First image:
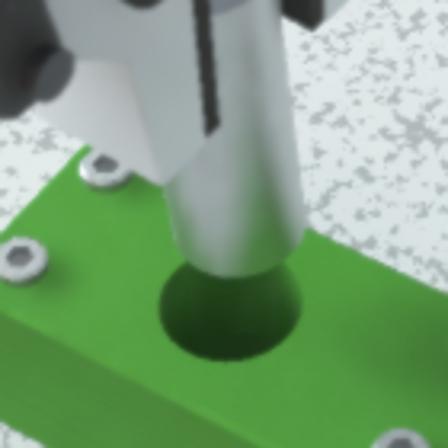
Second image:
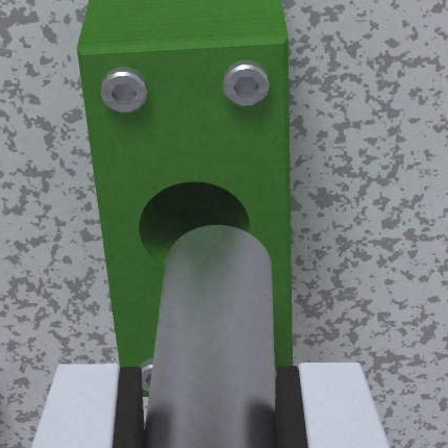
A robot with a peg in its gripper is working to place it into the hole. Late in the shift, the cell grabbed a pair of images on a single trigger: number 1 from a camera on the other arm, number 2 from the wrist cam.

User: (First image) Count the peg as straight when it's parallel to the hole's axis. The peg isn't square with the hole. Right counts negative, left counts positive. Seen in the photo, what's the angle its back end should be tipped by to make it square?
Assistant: -2°
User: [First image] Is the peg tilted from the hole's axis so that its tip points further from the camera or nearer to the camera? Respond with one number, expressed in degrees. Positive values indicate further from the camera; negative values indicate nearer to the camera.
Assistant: 2
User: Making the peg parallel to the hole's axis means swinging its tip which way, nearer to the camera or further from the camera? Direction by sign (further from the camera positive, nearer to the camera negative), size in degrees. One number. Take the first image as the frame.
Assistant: -2
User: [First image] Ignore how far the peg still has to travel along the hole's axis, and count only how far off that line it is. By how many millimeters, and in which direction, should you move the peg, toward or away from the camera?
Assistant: 3 mm toward the camera
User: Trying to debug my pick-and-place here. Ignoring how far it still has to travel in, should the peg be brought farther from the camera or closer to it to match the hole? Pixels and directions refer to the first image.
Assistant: Closer
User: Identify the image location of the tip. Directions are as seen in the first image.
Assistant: [239, 223]
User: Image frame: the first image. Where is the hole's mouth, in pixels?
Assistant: [230, 303]
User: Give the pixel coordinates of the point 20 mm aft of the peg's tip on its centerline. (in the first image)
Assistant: [218, 96]
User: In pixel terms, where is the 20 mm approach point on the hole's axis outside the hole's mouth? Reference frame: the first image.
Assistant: [215, 179]
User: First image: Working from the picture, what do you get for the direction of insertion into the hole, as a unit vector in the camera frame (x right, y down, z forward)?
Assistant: [0.01, 0.67, 0.74]
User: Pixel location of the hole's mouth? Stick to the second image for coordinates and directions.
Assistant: [194, 229]
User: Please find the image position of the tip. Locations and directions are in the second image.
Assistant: [218, 269]
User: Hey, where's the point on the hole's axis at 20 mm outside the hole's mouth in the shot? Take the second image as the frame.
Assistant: [194, 320]
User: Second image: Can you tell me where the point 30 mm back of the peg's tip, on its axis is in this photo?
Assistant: [210, 438]
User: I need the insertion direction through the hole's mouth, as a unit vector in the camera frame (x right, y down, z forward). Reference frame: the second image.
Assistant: [0.00, -0.53, 0.85]
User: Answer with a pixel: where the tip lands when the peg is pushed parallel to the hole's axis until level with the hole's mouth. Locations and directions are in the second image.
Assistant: [217, 226]
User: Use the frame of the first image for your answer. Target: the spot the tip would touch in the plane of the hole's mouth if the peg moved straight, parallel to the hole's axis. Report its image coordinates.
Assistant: [246, 282]
